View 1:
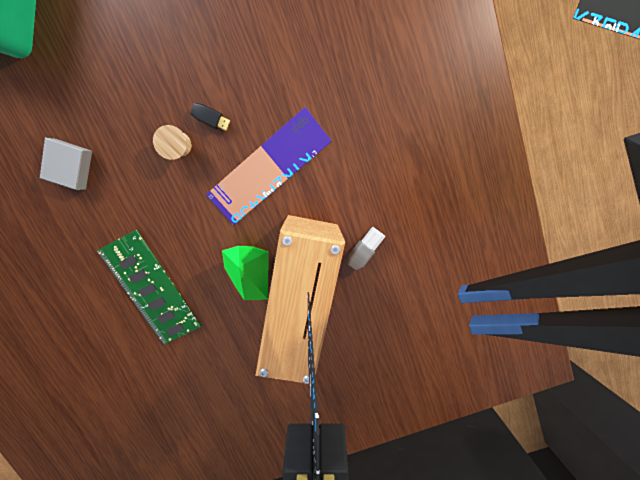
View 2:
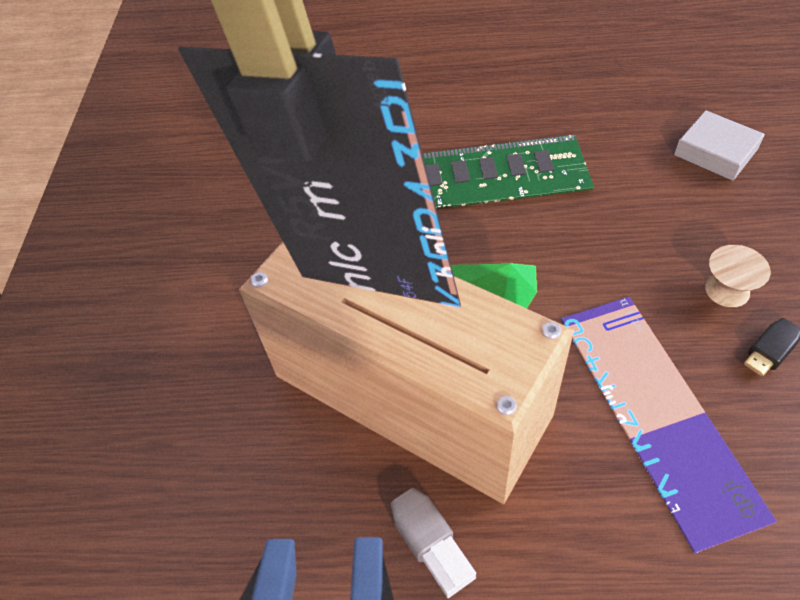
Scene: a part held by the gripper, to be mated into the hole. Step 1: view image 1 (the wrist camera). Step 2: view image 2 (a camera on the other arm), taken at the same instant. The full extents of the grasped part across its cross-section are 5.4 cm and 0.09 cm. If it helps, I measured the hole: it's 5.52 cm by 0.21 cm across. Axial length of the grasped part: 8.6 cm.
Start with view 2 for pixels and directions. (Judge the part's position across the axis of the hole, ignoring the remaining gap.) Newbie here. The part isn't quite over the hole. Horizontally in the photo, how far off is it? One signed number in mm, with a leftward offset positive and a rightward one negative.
+8.8 mm
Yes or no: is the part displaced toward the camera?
No
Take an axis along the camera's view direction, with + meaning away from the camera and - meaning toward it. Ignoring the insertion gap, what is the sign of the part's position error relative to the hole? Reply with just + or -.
+
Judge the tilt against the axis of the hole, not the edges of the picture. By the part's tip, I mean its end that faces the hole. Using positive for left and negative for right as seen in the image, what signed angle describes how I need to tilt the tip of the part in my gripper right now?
8°
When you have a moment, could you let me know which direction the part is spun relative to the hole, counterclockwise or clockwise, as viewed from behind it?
Counterclockwise
